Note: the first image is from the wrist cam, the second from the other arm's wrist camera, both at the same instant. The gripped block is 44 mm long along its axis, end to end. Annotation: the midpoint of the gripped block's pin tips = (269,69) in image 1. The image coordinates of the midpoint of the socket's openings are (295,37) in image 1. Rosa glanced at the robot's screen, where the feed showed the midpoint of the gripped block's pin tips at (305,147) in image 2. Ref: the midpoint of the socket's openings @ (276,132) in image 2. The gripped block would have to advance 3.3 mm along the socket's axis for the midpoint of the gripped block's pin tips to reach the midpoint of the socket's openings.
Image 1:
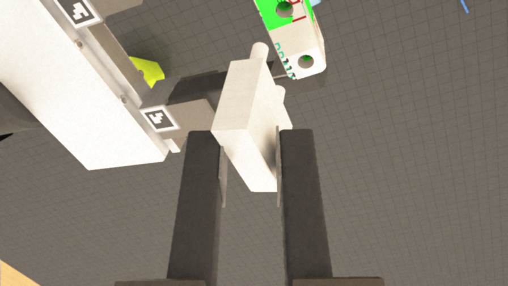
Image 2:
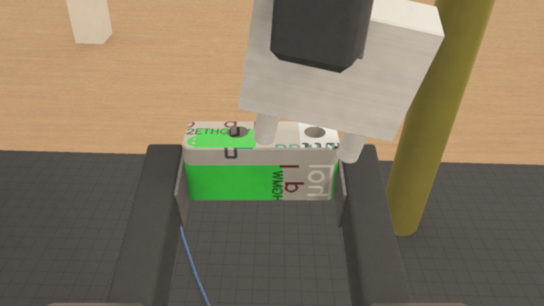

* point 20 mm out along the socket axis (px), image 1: (295,66)
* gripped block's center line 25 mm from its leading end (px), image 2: (327,74)
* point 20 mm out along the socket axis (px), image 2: (276,71)
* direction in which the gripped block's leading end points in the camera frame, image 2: [-0.16, 0.69, 0.71]
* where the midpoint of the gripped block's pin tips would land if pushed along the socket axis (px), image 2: (304,157)
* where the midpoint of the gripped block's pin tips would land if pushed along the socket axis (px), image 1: (270,64)
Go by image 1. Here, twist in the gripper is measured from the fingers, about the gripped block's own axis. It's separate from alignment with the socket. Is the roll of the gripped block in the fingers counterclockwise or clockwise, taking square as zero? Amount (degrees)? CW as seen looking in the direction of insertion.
counterclockwise, 18°
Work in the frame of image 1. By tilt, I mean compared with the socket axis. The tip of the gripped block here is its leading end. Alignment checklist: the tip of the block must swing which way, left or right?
left
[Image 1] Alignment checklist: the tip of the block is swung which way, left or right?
right
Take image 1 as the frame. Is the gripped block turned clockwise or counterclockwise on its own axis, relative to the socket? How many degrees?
clockwise, 7°
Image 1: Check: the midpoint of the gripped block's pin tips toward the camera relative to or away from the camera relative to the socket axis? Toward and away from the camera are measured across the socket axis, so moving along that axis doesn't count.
away
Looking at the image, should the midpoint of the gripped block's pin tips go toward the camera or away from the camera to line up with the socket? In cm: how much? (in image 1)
toward, 1.25 cm
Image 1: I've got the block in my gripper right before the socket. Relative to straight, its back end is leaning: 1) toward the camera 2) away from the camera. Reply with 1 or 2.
2
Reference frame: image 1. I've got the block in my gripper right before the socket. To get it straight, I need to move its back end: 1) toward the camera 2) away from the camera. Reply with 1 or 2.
1
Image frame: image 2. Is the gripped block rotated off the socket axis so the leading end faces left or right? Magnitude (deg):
left, 10°
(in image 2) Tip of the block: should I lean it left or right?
Right.
